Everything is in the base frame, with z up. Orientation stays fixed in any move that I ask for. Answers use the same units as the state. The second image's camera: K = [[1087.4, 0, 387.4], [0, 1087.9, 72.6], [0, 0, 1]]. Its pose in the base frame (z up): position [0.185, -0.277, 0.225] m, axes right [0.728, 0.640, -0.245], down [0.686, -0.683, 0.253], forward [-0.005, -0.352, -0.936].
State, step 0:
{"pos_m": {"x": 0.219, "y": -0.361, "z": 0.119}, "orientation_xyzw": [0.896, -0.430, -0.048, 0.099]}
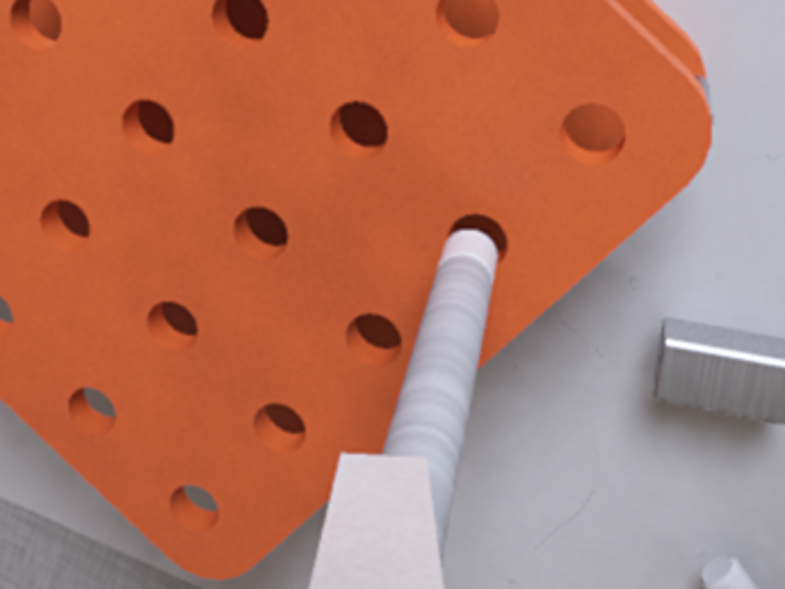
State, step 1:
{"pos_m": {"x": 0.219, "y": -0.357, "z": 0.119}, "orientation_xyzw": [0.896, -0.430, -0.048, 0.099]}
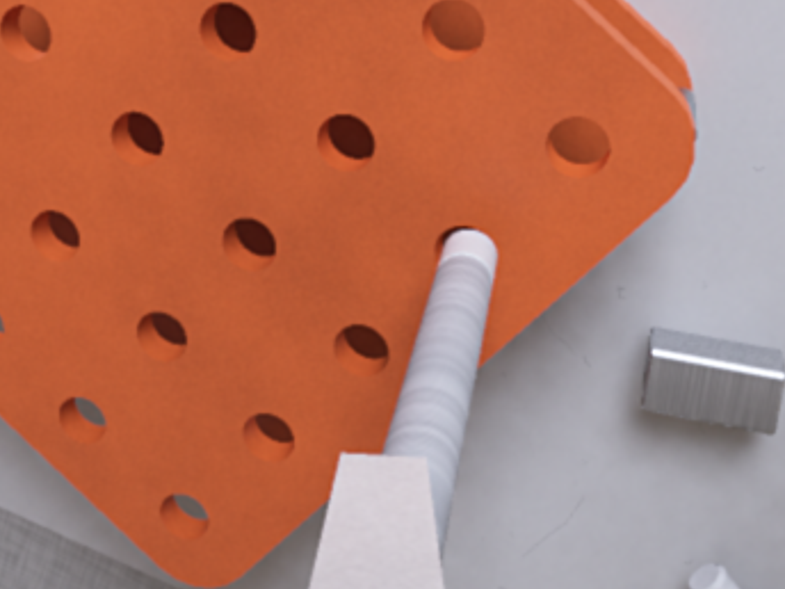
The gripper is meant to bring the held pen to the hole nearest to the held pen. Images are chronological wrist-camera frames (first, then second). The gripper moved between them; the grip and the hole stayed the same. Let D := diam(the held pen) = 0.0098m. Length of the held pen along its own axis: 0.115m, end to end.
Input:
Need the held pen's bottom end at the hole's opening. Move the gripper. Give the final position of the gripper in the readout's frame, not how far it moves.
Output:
{"x": 0.220, "y": -0.362, "z": 0.111}
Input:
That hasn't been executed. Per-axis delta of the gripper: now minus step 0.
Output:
{"x": 0.000, "y": 0.004, "z": 0.000}
